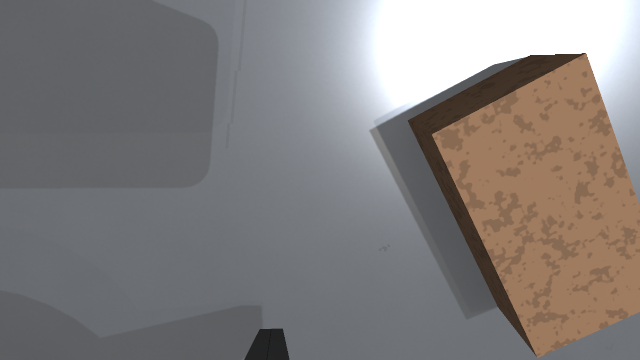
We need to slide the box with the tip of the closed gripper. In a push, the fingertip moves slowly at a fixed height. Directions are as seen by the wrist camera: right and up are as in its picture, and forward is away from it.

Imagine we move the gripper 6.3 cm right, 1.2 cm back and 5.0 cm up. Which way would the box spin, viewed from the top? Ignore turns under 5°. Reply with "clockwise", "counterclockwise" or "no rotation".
clockwise

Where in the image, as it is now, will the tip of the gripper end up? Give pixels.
(540, 151)

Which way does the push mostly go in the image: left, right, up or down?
right

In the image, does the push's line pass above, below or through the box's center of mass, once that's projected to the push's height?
Above it

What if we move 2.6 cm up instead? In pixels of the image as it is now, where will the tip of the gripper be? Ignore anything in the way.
(272, 248)
